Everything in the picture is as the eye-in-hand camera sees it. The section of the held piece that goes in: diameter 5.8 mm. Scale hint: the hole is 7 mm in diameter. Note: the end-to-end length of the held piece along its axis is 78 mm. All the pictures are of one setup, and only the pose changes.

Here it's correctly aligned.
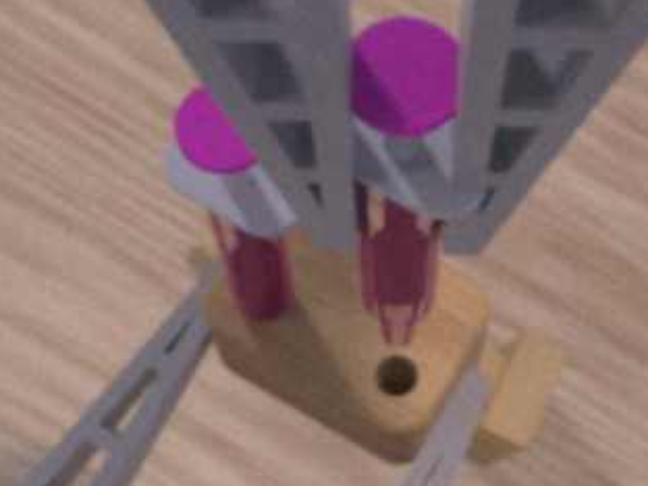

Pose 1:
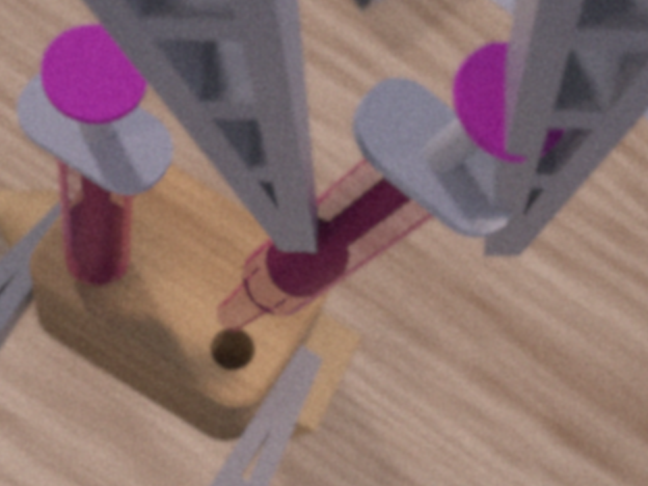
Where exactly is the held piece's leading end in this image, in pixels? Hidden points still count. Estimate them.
(232, 314)

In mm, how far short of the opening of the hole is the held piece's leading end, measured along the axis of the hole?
18 mm
